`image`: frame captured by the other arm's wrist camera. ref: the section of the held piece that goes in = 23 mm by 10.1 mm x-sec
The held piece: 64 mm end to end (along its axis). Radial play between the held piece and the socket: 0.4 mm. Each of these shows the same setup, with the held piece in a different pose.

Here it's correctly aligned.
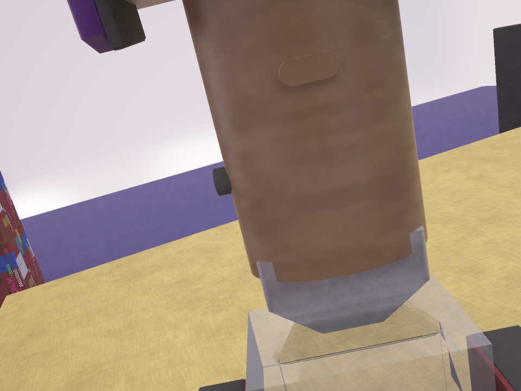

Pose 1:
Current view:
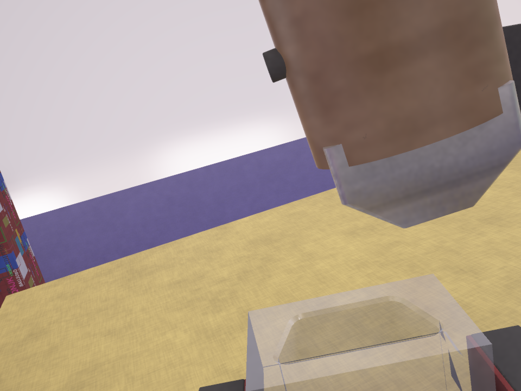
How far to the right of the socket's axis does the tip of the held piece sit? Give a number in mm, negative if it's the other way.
13.8
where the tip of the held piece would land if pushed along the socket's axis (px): (445, 316)

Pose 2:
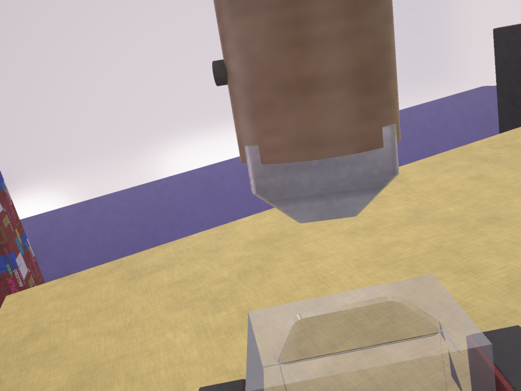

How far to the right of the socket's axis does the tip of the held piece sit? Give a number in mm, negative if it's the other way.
-0.6

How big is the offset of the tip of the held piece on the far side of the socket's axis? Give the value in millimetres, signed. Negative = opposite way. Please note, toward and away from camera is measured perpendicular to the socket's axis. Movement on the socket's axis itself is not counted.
11.4
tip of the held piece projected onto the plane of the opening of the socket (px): (340, 288)

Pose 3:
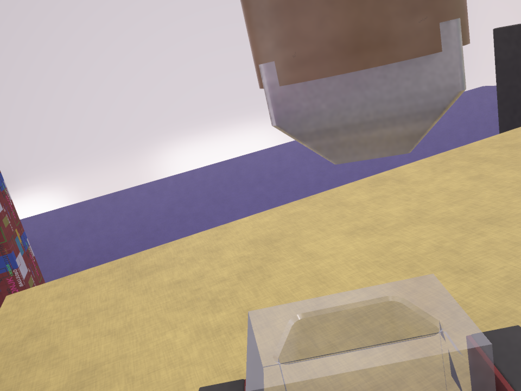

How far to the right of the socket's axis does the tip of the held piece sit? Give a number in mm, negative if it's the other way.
6.8

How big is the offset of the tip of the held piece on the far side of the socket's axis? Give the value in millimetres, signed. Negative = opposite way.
-0.5
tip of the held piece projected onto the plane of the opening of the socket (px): (397, 322)

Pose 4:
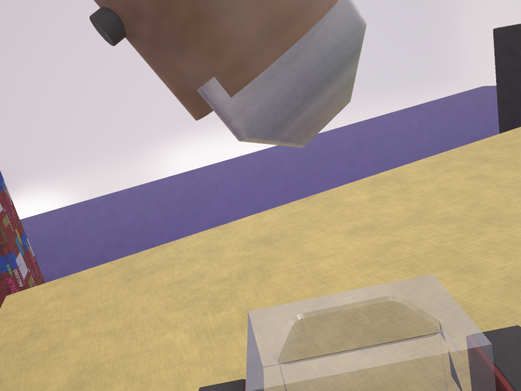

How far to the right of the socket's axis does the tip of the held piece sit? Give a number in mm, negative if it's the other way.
0.9

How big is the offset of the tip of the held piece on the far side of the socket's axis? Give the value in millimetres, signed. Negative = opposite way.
1.8
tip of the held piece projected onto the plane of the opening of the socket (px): (356, 317)

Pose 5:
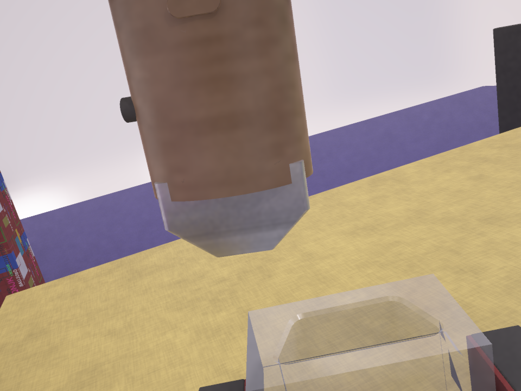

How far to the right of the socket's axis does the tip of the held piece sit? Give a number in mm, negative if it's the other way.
-13.9

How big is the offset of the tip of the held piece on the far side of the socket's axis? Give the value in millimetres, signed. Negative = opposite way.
10.2
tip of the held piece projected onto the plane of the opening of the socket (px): (260, 309)

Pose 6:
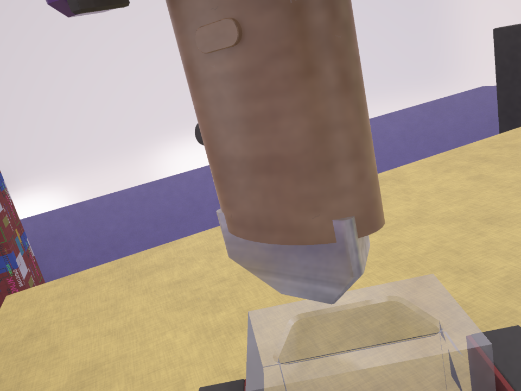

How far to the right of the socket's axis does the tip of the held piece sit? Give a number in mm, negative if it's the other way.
-4.7

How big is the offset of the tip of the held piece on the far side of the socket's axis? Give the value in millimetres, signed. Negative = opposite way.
0.2
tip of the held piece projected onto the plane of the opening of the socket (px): (320, 329)

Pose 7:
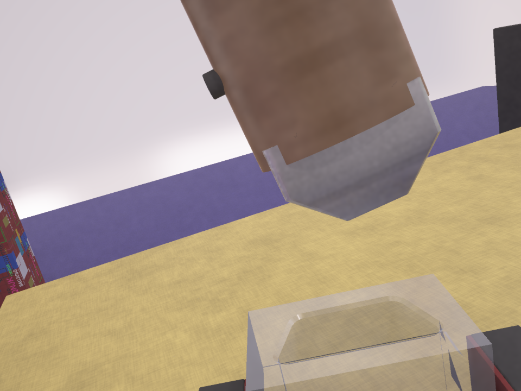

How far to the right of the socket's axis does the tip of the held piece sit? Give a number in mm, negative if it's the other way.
6.4

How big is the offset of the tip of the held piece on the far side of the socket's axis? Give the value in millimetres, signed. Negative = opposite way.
3.9
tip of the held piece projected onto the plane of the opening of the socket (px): (390, 306)
